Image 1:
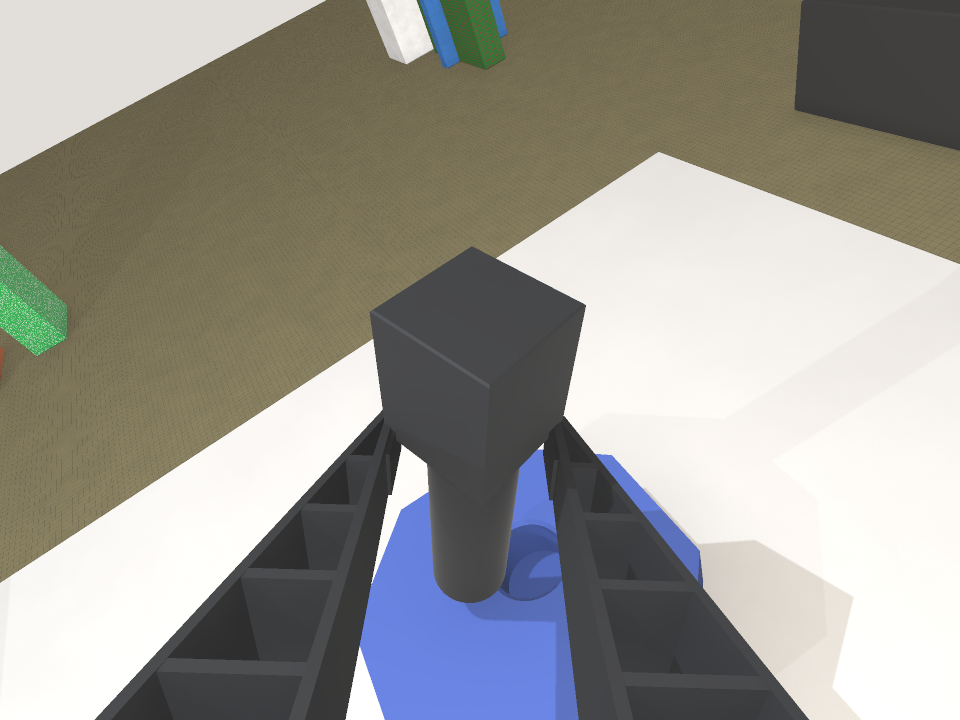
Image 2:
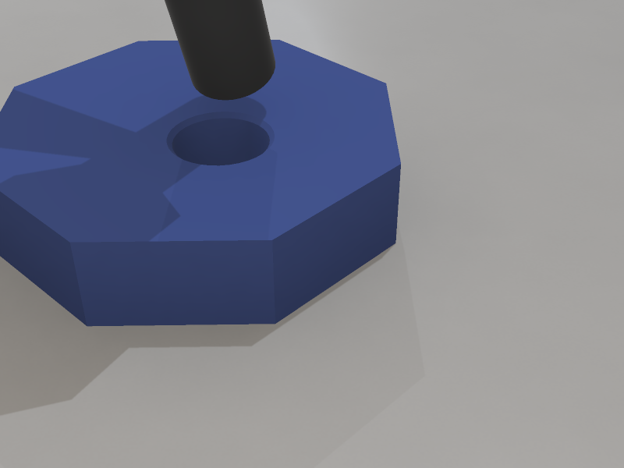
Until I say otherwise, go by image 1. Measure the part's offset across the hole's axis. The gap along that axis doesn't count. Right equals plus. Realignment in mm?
18.5 mm
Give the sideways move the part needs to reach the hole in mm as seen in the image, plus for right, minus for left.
+18.5 mm
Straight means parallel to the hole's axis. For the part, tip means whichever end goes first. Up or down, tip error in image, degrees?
Down 1.6°
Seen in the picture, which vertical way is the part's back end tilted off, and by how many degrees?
Up, 1.6°
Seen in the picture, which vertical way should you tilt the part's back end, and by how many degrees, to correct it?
Down, 1.6°
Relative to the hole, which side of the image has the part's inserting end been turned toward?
Left
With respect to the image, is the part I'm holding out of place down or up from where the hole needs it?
down
